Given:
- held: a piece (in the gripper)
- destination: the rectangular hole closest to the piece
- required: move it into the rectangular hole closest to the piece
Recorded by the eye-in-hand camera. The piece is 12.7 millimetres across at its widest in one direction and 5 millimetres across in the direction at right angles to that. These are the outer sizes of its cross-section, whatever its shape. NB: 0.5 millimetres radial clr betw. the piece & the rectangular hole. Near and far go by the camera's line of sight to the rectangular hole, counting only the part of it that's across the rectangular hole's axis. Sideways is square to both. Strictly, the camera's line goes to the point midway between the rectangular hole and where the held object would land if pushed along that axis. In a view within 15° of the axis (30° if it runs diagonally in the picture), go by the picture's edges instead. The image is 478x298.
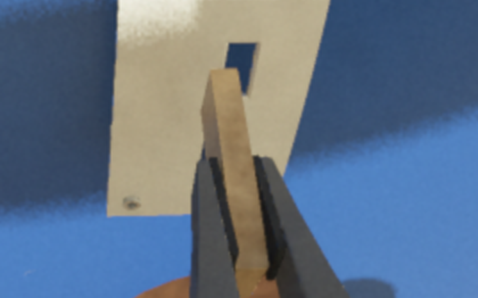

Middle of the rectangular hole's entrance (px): (238, 72)
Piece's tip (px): (218, 89)
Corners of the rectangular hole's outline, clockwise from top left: (228, 44), (258, 44), (247, 98), (219, 99)
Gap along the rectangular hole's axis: 7.6 mm
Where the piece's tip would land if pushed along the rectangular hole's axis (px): (211, 65)

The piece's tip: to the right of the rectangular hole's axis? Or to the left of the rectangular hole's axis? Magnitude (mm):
Left, 4.8 mm

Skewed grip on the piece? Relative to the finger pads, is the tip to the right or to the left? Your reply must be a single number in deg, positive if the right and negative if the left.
2.0

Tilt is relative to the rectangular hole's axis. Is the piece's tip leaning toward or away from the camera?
It's leaning toward the camera.

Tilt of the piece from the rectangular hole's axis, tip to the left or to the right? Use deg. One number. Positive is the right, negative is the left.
6.3

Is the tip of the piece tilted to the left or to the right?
The tip is tilted to the right.

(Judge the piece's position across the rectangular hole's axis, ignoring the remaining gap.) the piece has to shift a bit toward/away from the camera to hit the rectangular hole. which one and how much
away, 3.8 mm
